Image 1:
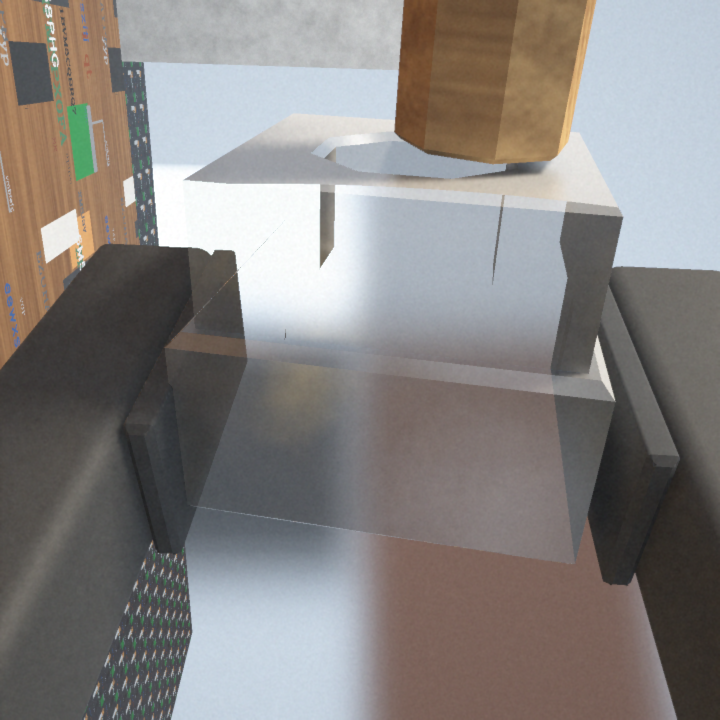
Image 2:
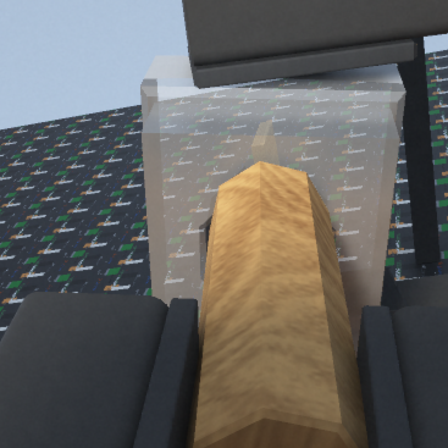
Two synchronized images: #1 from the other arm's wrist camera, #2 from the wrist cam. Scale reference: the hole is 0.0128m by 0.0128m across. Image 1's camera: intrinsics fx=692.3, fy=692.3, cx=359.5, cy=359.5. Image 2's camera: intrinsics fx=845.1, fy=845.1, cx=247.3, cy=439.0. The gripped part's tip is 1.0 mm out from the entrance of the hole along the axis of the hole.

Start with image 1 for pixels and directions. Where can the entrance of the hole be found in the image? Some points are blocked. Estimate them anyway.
(416, 151)
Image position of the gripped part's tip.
(480, 142)
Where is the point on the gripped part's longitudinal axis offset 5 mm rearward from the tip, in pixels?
(491, 64)
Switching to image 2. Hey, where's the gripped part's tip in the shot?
(268, 219)
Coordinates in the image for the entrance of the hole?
(266, 255)
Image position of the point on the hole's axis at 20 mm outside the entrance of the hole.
(261, 357)
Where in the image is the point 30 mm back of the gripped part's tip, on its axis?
(274, 379)
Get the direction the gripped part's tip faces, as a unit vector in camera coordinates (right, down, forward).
[0.01, -0.59, 0.81]
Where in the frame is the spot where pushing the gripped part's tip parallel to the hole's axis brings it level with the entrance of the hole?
(269, 215)
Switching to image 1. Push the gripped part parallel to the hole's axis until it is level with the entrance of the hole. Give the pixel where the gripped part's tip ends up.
(478, 156)
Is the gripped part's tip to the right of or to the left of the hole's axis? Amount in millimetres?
right, 4.4 mm
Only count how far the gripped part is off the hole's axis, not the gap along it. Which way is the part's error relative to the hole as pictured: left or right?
Right
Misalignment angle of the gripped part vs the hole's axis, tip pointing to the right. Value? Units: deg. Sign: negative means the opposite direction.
-1.2
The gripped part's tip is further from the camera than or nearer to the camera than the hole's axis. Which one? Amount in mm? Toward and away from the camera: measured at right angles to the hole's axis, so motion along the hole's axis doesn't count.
nearer, 0.3 mm
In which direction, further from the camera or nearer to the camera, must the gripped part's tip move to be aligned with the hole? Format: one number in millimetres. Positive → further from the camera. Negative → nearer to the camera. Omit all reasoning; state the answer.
0.3
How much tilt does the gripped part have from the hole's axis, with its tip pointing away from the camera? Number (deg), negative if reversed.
2.0
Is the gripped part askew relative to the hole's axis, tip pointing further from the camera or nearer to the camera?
further
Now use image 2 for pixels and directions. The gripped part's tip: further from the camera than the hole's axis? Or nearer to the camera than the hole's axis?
nearer
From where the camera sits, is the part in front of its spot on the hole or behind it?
in front
